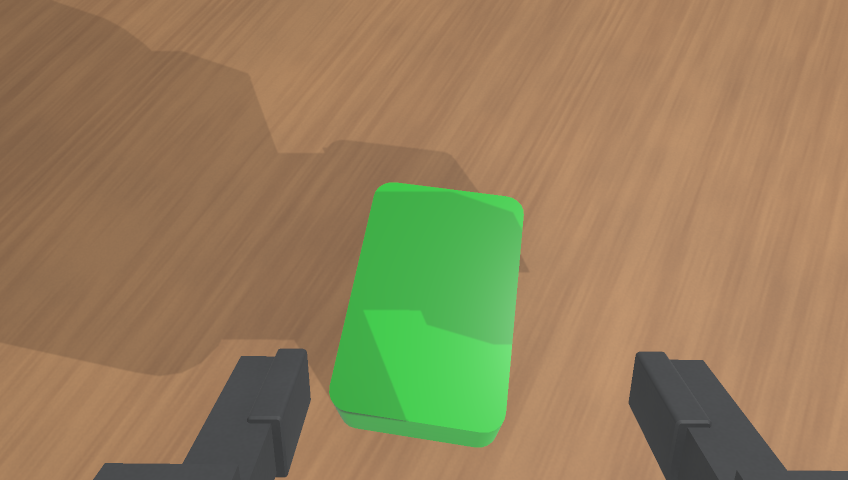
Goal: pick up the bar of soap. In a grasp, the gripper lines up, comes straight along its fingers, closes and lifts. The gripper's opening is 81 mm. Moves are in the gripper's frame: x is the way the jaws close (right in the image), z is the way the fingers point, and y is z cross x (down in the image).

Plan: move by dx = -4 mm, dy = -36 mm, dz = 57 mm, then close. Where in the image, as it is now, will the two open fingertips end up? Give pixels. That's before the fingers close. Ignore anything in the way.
(322, 176) and (578, 178)

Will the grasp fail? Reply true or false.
true

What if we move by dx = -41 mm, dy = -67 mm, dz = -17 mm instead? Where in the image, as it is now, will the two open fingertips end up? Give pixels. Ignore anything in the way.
(49, 121) and (484, 123)

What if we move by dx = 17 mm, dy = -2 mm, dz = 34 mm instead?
(386, 306) and (653, 309)
